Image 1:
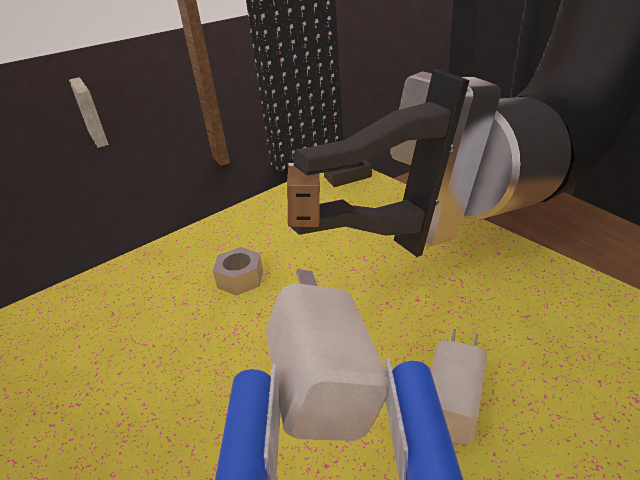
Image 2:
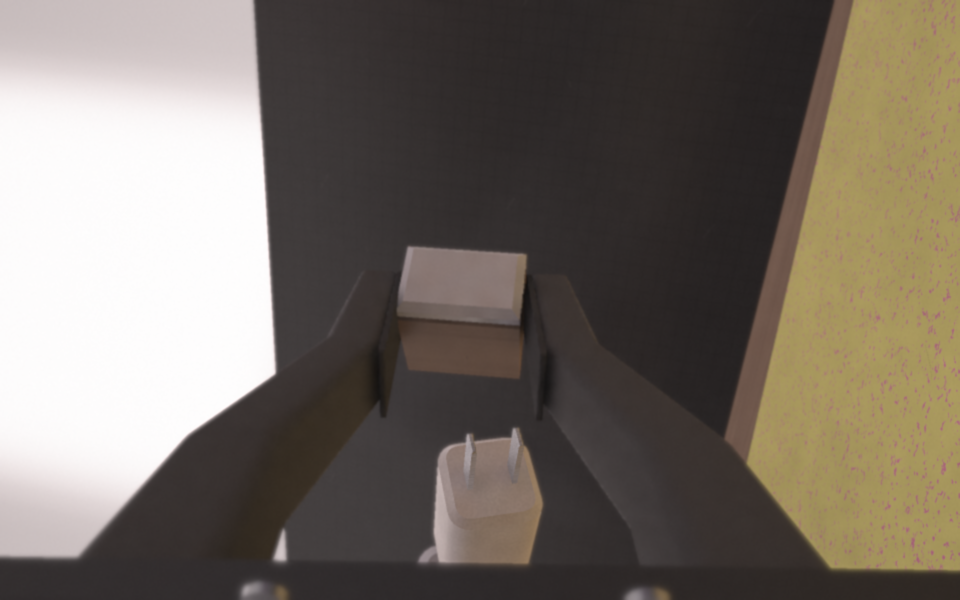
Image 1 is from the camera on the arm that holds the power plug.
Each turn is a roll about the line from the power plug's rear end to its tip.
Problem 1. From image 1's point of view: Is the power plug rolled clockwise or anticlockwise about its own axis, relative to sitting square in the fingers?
Clockwise

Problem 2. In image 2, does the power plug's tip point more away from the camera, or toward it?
Toward

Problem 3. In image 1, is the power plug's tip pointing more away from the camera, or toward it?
Away

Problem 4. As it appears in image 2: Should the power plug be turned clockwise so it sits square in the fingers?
Yes
